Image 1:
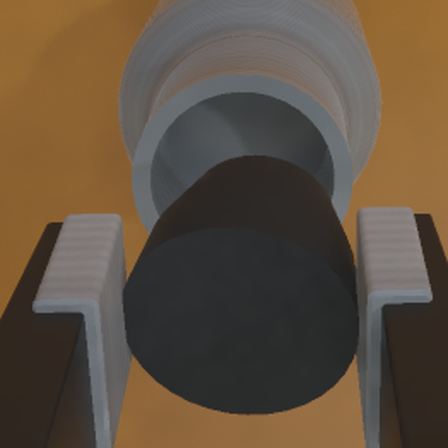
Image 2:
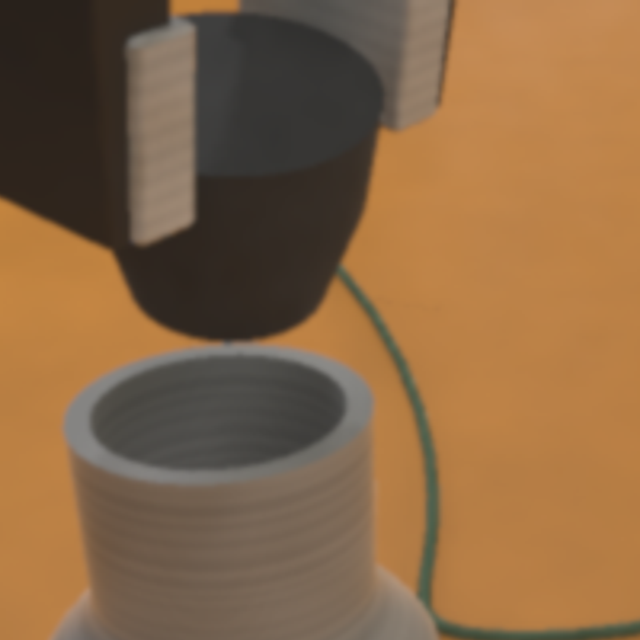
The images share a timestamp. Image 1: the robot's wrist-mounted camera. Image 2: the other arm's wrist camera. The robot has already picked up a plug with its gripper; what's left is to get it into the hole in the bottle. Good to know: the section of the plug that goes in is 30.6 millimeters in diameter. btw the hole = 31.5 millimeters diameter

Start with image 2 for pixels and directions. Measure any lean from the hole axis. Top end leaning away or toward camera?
toward
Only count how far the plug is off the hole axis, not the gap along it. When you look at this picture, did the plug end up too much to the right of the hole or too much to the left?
right
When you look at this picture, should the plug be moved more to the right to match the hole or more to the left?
left
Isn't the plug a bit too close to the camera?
No
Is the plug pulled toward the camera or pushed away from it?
pushed
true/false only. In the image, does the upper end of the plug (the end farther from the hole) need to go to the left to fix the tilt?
true
